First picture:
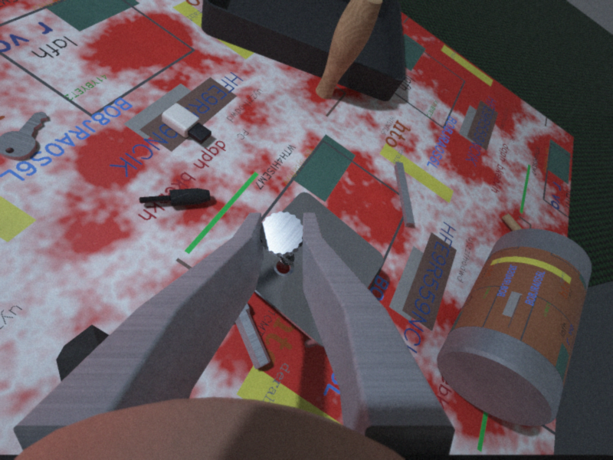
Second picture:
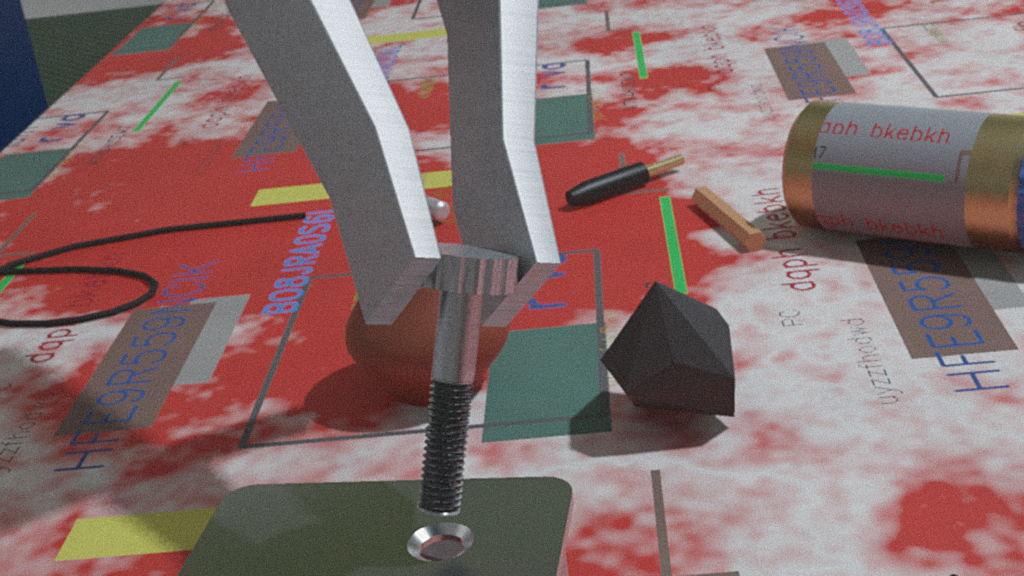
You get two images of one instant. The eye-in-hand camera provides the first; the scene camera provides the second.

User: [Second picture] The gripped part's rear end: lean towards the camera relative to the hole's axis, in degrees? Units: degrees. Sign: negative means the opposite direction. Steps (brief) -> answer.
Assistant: If it were straight, the gripped part would be seen about 58° from end-on
It's seen about 73° from end-on
Its rear end leans 73 - 58 = 15° away from the camera, so its tip points towards the camera
=> -15
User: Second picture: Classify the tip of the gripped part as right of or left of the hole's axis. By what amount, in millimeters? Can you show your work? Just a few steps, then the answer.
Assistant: Tip at (438, 510), hole at (440, 541)
Gap along the axis ≈ 7.7 mm
Pushed straight in, it lands at (444, 545)
Its miss has a component of 3.2 px right
Scale that way ≈ 5.44 px/mm
Offset = 3.2 / 5.44 = 0.6 mm
=> 0.6 mm right
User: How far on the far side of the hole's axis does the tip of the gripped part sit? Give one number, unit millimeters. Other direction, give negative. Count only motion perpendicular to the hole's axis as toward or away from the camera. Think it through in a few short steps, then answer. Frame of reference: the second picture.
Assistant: The second picture: tip at (438, 510), hole at (440, 541)
The first picture: tip at (287, 258), hole at (283, 266)
Let g be the gap along the axis, d the offset away from the second picture's camera, and s the offset to the right in the second picture
s ≈ 0.6 mm
In the second picture it looks 5.6 mm out along the axis: 0.84 g + 0.55 d = 5.6
In the first picture it looks 4.5 mm out along the axis: 0.42 g - 0.87 d - 0.24 s = 4.5
Solving: g = 7.7 mm, d = -1.6 mm
=> -1.6
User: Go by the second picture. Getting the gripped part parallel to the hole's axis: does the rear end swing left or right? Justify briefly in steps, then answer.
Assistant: Tip at (438, 510)
30 mm back along its center line: (455, 348)
If it were straight, that would be at (414, 363)
The difference has a component of 44.0 px right
At about 5.68 px/mm, that's 44.0 / 5.68 = 7.7 mm
Its rear end leans asin(7.7 / 30) = 15° that way, so its tip points left
=> Left
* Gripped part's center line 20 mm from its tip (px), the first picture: (285, 249)
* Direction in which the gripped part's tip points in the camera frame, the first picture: [0.00, 0.32, 0.95]
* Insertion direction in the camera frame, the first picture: [-0.33, 0.42, 0.84]
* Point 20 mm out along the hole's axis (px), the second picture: (425, 448)
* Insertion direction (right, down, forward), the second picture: [0.12, 0.91, 0.40]
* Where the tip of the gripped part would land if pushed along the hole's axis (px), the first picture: (283, 263)
